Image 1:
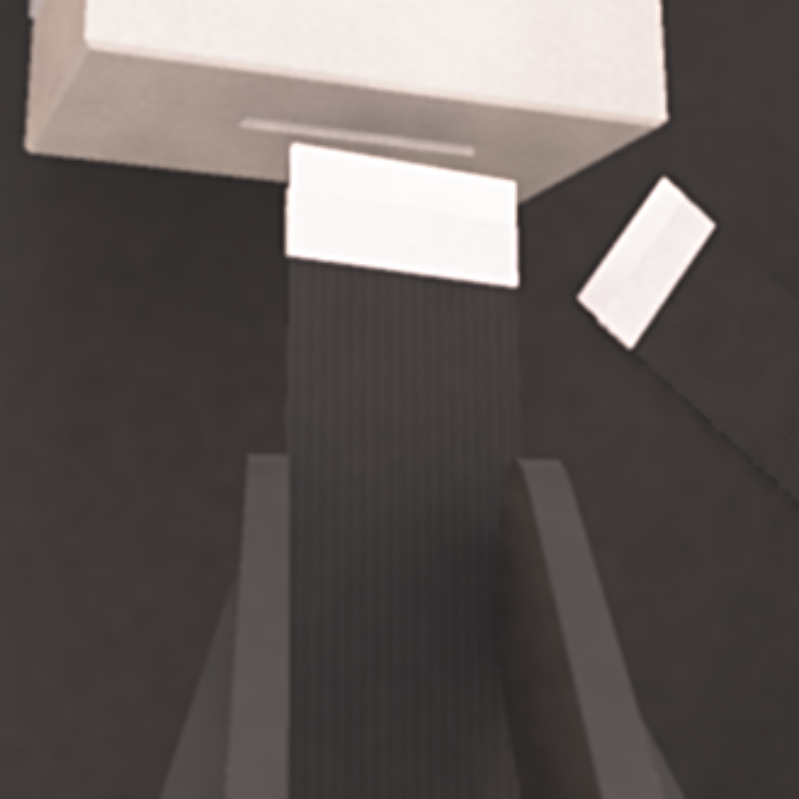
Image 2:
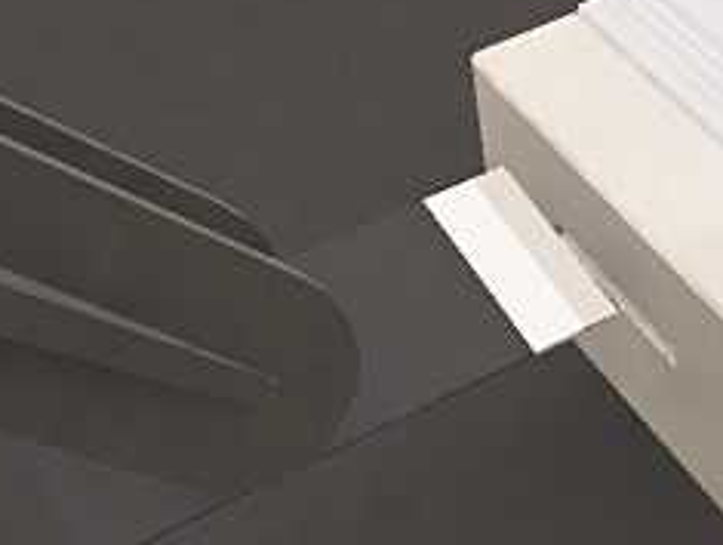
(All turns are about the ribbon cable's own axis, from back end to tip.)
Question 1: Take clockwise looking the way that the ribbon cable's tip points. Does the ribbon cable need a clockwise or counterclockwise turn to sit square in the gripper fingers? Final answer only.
Counterclockwise
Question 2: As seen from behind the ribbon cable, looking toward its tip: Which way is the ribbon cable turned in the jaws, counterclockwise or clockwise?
Clockwise
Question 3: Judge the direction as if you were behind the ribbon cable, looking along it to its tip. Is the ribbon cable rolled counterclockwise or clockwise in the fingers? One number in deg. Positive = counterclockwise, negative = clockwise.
-26
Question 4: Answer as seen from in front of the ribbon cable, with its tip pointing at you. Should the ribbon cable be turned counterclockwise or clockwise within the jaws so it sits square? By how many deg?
26° clockwise
